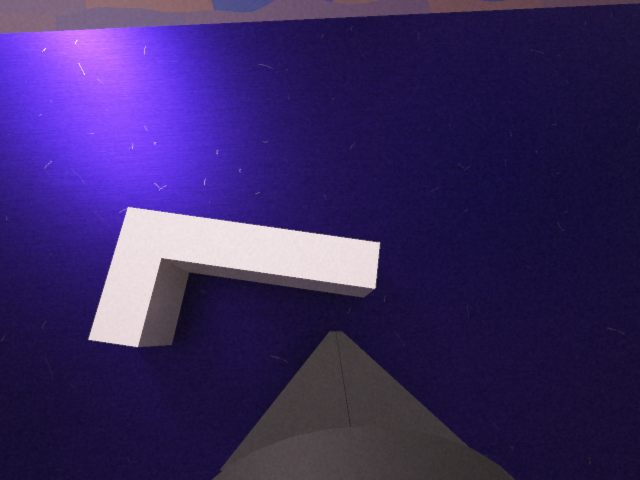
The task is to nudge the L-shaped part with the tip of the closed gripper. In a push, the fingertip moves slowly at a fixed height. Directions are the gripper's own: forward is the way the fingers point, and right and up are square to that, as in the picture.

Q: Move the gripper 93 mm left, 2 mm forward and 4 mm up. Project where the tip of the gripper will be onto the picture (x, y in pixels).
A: [129, 337]

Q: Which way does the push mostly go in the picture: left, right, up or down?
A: left

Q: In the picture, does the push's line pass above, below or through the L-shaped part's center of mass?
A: Below it

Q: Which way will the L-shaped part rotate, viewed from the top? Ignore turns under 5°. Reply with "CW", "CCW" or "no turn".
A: CW

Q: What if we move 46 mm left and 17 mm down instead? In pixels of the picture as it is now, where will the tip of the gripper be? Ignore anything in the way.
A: [235, 379]

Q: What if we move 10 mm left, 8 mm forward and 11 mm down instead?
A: [312, 358]

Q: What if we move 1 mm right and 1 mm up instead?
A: [338, 345]
